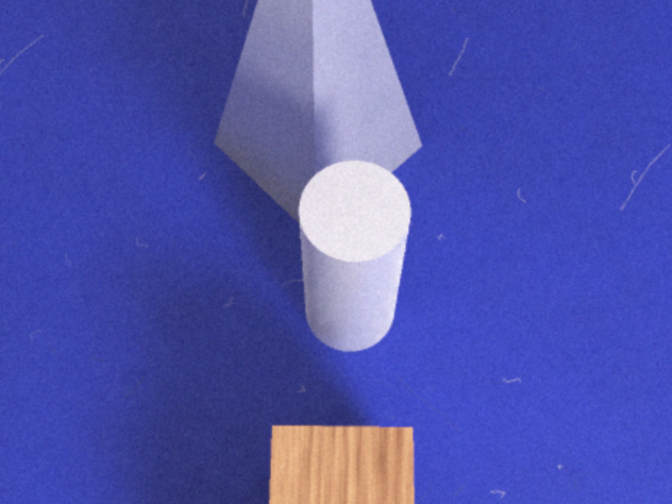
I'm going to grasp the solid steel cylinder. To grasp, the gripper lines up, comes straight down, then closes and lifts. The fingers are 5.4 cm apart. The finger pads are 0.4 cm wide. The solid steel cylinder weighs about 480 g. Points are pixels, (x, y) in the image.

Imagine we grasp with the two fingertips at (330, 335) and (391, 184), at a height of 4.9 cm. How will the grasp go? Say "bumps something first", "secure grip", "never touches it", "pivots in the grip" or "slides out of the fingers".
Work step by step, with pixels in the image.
Way in: clear.
The fingers overlap it by 3.2 cm from their tips.
Width at the pads: 3.0 cm
Once gripped, the pads press on it about 5° from head-on.
Weight: about 480 g
Center of mass: (352, 265), 0.3 cm horizontally from the middle of where it's gripped
The pads can hold that.
Answer: secure grip
